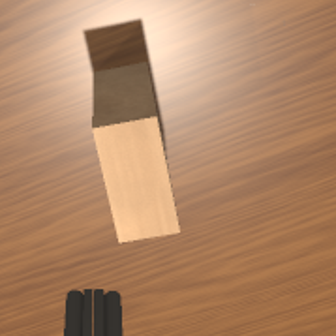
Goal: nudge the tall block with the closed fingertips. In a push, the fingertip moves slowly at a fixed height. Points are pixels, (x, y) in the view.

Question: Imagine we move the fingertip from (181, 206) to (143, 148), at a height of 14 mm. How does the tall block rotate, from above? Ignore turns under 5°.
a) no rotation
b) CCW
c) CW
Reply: a
